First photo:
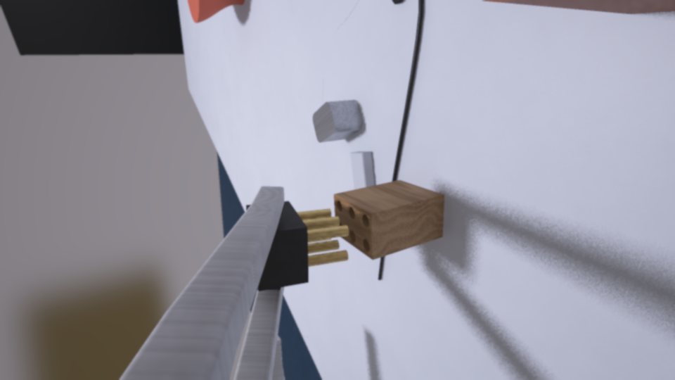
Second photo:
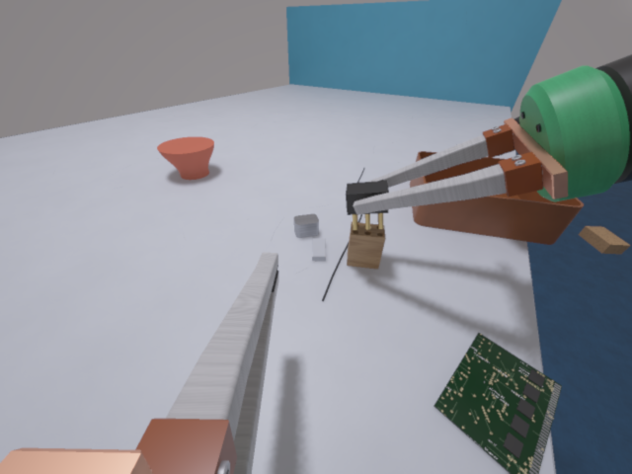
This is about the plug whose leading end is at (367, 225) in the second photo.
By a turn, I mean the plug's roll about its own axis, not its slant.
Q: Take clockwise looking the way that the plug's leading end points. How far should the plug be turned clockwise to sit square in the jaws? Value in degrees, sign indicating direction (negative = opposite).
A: 11
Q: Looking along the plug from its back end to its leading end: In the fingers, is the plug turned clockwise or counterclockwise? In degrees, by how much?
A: 11 degrees counterclockwise
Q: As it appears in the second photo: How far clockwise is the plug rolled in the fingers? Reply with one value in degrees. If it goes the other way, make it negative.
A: -11
